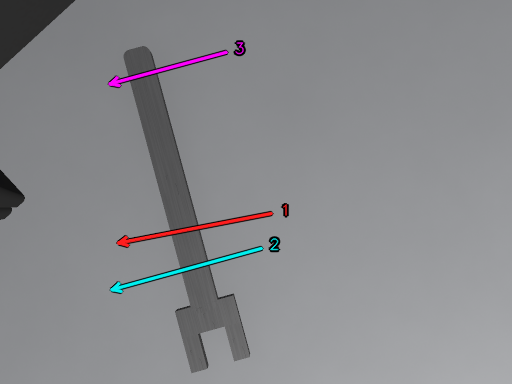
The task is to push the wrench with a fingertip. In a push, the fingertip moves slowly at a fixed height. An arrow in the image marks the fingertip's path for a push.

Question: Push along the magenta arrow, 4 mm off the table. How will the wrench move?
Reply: It slides, and turns counterclockwise by about 15° (seen from above).
